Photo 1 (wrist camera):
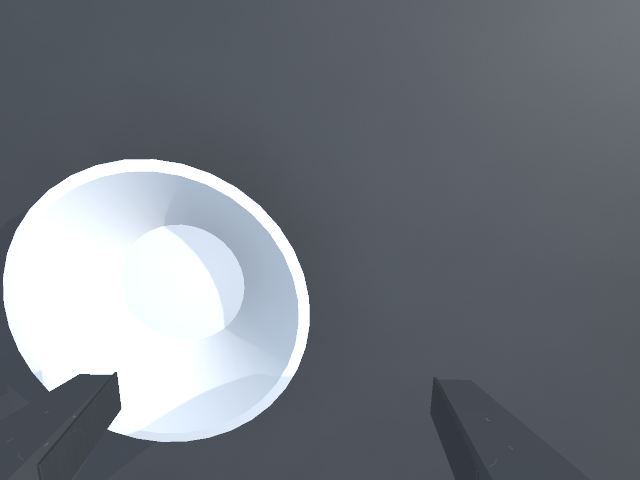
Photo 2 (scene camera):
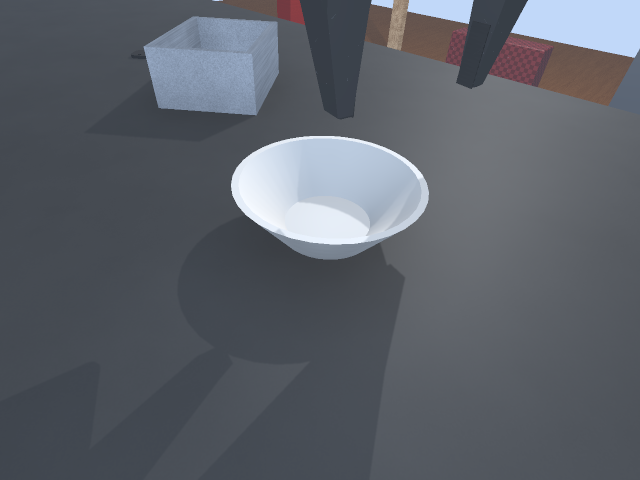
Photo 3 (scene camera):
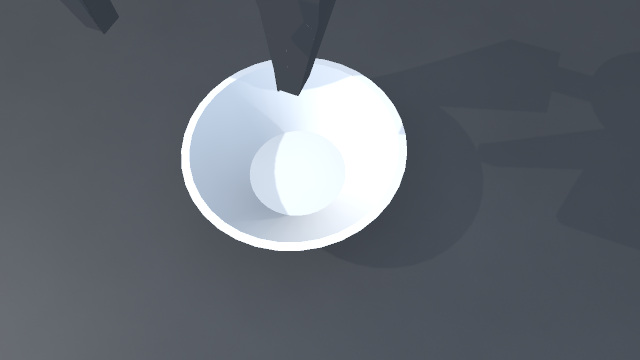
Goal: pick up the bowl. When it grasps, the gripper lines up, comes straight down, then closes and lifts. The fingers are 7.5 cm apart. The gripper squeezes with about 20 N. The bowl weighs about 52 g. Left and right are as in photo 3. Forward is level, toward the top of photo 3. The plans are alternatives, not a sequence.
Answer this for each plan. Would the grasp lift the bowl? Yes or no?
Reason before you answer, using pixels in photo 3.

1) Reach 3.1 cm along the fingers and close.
Open fingertips: (141, 77) and (290, 128)
Their height above the table: 3.3 cm
Way in: clear.
Between the pads: nothing. They close 0.4 cm short of it.
Answer: No

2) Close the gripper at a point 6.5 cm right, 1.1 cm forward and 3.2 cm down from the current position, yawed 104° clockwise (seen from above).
Open fingertips: (309, 138) and (404, 31)
Their height above the table: 3.2 cm
Way in: clear.
Between the pads: nothing. They close 0.3 cm short of it.
Answer: No
